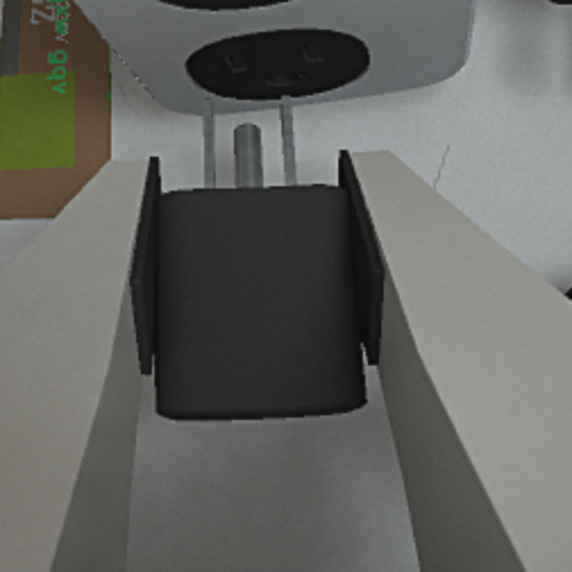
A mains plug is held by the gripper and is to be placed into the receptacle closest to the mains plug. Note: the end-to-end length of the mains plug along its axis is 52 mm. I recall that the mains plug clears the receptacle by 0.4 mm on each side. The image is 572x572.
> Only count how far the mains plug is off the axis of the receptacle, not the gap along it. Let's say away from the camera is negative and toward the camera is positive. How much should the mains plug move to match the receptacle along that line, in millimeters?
+3 mm

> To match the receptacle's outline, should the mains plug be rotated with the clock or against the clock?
against

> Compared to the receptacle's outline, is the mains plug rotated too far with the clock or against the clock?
with

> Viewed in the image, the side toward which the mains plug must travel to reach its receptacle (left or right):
Right

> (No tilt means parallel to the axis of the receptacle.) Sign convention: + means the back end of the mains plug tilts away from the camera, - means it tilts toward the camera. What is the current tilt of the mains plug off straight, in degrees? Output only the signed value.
-4.6
